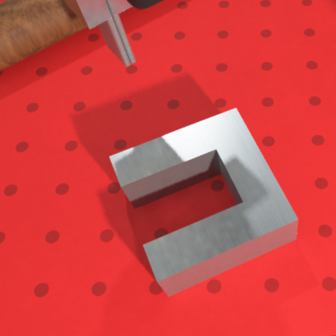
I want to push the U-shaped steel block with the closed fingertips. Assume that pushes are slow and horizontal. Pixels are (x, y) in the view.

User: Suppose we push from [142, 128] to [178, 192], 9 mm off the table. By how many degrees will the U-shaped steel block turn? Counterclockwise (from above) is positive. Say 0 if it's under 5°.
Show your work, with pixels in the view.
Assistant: In the view, it goes mostly down.
The center of mass is at [212, 194]. Projected to the push's height, it's at [213, 199].
The push's line passes left of the center of mass.
Pushing down, left of the center of mass, turns it counterclockwise.
Answer: 17
